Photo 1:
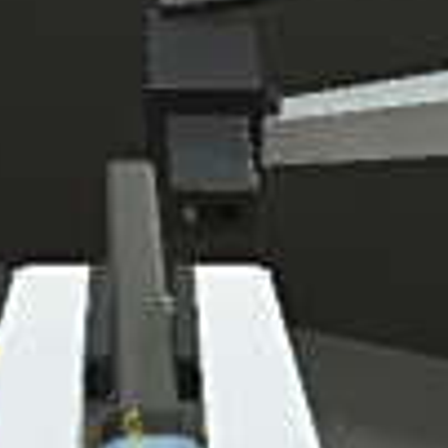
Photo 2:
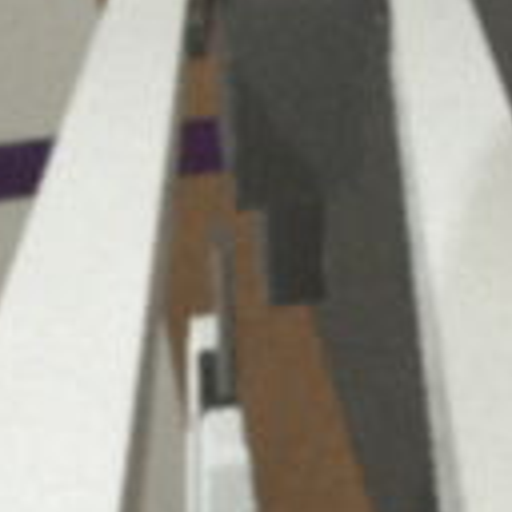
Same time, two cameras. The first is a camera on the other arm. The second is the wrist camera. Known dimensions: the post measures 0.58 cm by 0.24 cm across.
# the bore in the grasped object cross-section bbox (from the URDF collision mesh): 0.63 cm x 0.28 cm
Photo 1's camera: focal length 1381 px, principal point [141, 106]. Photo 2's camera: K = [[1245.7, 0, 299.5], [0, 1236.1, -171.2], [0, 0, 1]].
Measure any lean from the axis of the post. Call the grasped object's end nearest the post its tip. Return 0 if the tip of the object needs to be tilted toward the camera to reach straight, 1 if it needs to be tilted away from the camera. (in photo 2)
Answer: 0
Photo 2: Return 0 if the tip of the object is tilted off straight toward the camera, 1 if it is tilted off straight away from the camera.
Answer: 1
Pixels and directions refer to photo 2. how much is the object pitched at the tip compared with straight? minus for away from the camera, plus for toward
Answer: -2°
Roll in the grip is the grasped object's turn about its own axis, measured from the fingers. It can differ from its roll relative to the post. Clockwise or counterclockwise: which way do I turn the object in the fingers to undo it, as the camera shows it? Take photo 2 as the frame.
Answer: clockwise
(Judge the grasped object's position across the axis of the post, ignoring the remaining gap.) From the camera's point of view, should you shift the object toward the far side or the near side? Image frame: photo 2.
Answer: The far side
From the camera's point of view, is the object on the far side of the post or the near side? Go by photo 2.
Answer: The near side
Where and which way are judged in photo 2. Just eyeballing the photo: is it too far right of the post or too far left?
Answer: It's too far right.
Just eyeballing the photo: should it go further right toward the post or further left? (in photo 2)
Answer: It should go further left.
